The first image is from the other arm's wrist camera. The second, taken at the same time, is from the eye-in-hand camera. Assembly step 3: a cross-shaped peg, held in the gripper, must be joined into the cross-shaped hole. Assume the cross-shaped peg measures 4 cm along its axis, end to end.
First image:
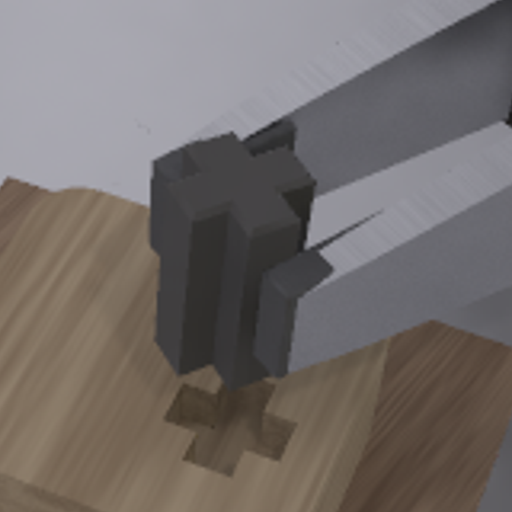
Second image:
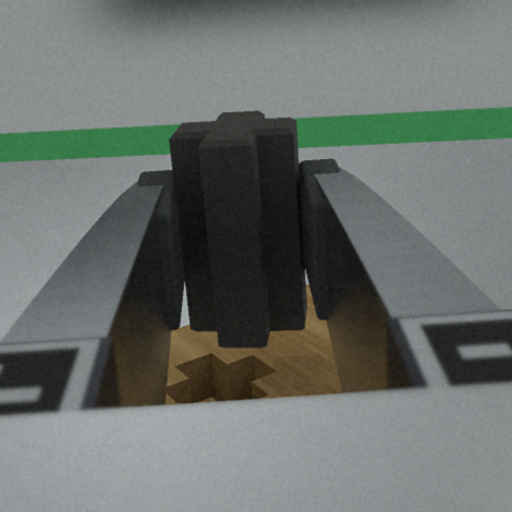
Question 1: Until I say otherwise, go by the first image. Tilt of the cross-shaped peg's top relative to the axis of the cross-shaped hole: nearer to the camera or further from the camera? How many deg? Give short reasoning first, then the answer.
If it were straight, the cross-shaped peg would be seen about 39° from end-on
It's seen about 40° from end-on
Its top leans 40 - 39 = 1° further from the camera, so its leading end points nearer to the camera
Answer: 1° further
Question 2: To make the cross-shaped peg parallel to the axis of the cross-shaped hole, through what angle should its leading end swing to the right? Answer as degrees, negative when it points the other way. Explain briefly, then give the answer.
Leading end at [222, 341]
30 mm back along its center line: [236, 222]
If it were straight, that would be at [232, 223]
The difference has a component of 4.2 px to the right
At about 6.22 px/mm, that's 4.2 / 6.22 = 0.7 mm
Its top leans asin(0.7 / 30) = 1° that way, so its leading end points to the left
Answer: 1
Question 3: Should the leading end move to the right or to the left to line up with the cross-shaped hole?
right
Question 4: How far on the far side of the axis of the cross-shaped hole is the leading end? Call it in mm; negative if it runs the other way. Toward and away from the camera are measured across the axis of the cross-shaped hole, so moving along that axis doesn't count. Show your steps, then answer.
The first image: leading end at [222, 341], cross-shaped hole at [230, 421]
The second image: leading end at [250, 322], cross-shaped hole at [219, 380]
Let g be the gap along the axis, d the offset away from the first image's camera, and s the offset to the right in the first image
s ≈ -2.7 mm
In the first image it looks 13.9 mm out along the axis: 0.59 g + 0.81 d + 0.01 s = 13.9
In the second image it looks 10.5 mm out along the axis: 0.87 g - 0.34 d - 0.36 s = 10.5
Solving: g = 13.8 mm, d = 7.2 mm
Answer: 7.2
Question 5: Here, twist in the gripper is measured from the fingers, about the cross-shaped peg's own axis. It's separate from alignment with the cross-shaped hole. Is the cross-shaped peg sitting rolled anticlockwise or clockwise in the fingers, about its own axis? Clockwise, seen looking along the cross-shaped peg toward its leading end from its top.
clockwise
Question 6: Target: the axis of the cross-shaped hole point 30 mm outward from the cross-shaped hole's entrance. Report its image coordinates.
[240, 314]
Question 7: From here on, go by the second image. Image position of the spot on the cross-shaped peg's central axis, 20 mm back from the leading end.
[242, 228]
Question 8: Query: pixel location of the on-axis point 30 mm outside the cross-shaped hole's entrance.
[207, 243]
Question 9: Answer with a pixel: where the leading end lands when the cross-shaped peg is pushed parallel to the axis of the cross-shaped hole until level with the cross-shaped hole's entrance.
[254, 384]
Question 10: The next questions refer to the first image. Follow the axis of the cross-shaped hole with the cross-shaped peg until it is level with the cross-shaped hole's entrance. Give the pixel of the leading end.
[218, 389]
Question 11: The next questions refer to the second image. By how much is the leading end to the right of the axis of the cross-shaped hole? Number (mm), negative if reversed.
7.1
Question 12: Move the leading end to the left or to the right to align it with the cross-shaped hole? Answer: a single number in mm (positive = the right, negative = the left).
-7.1
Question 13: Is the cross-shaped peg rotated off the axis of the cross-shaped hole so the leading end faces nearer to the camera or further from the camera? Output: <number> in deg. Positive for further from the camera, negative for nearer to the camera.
1
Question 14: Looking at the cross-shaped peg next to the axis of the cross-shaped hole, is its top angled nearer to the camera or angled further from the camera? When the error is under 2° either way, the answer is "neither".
neither
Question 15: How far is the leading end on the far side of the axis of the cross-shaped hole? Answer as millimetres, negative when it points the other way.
-2.8
